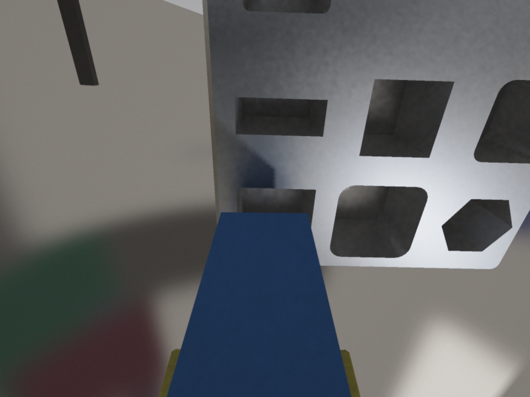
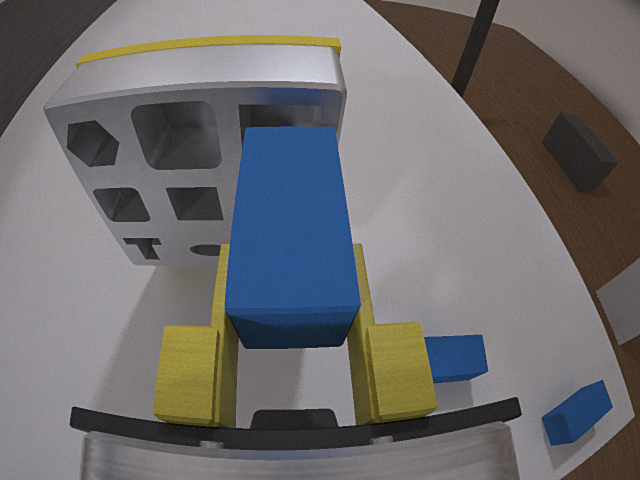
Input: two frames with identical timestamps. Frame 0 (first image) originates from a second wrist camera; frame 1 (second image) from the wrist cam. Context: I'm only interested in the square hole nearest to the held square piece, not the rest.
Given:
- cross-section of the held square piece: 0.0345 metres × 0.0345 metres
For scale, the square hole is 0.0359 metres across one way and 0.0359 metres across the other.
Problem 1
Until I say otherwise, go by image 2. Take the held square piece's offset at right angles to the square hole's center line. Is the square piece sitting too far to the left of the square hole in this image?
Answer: No
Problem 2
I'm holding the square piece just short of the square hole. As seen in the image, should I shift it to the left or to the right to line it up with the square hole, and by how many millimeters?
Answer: To the left, 5.0 mm
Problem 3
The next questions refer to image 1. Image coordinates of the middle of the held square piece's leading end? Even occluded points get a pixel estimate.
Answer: [264, 245]
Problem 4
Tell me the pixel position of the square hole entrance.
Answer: [274, 221]
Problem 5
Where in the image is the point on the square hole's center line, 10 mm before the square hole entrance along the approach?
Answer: [275, 234]
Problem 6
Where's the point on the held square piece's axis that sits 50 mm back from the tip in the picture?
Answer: [261, 361]
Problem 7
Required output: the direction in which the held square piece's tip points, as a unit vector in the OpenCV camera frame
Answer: [0.01, -0.48, 0.88]
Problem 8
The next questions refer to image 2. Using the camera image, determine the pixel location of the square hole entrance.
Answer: [279, 137]
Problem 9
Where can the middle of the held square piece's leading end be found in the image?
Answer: [290, 157]
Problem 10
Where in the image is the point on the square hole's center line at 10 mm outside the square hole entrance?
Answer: [278, 150]
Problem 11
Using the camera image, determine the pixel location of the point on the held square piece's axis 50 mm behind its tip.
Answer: [291, 259]
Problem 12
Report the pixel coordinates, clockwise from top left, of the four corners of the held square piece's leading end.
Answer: [249, 128], [331, 127], [324, 183], [255, 184]
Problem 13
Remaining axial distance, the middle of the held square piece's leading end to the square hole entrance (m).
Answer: 0.0162 m
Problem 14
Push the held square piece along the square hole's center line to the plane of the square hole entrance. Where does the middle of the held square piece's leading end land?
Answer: [290, 134]
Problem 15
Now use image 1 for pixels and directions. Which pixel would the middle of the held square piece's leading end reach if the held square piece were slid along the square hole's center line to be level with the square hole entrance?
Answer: [264, 224]
